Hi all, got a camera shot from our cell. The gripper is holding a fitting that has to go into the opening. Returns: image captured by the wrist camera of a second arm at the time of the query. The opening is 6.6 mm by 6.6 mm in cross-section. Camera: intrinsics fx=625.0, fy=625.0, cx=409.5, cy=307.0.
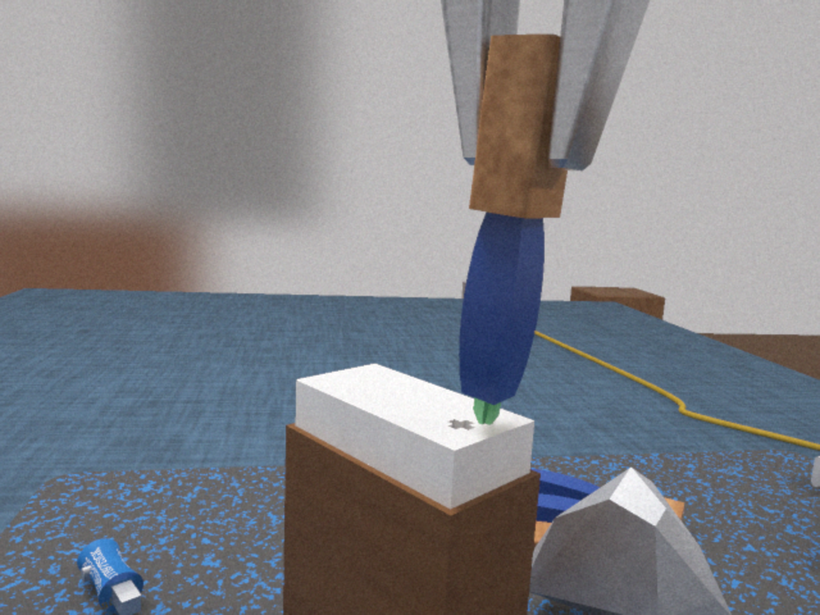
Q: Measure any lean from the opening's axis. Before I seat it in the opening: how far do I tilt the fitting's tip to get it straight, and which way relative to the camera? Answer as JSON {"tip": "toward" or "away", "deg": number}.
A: {"tip": "toward", "deg": 3}

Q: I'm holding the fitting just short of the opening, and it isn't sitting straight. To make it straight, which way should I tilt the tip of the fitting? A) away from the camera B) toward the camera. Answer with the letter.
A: B

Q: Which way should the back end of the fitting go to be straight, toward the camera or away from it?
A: Away from the camera, by 3°.

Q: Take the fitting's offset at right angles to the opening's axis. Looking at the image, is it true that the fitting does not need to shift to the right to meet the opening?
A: Yes

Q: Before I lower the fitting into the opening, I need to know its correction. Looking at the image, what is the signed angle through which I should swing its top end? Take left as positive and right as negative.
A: 4°

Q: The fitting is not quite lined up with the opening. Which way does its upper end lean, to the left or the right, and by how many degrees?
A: To the right, 4°

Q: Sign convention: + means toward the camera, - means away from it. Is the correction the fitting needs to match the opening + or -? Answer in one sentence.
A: The correction is -.

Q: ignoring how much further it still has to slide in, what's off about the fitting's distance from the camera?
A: it's too close
